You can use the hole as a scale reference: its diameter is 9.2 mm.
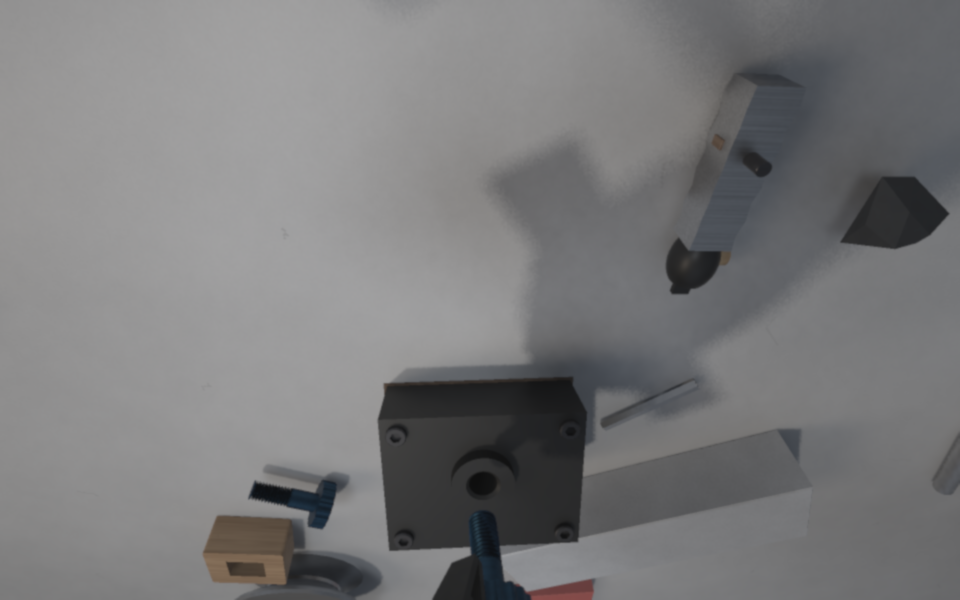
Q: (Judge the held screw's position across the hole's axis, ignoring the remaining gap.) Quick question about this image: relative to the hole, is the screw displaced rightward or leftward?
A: It's displaced leftward.

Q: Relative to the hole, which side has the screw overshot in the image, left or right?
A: Left

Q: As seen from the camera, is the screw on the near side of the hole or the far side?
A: near

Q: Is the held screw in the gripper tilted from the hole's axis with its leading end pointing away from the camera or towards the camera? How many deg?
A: 2 deg towards
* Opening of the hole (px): (483, 485)
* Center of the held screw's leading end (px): (482, 520)
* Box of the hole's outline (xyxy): [469, 473, 497, 497]
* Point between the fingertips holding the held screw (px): (488, 595)
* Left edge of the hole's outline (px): (469, 487)
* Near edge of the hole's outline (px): (482, 473)
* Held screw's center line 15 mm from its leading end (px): (487, 566)
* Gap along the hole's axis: 18.3 mm
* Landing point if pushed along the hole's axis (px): (478, 477)
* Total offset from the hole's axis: 3.5 mm
